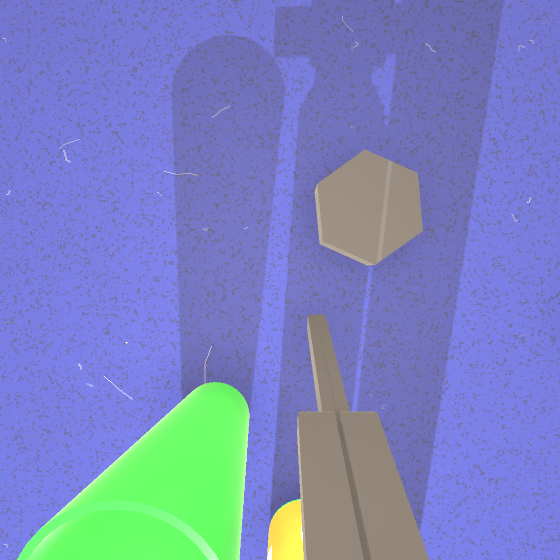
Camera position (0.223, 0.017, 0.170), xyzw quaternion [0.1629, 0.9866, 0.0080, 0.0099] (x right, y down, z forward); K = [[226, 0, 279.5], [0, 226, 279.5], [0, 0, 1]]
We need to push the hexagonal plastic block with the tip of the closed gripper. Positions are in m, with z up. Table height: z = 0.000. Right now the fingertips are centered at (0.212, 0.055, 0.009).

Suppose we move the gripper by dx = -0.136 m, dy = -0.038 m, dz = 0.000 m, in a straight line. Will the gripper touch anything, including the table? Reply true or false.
false

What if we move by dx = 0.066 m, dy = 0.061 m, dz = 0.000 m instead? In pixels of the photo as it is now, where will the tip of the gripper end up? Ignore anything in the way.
(255, 430)
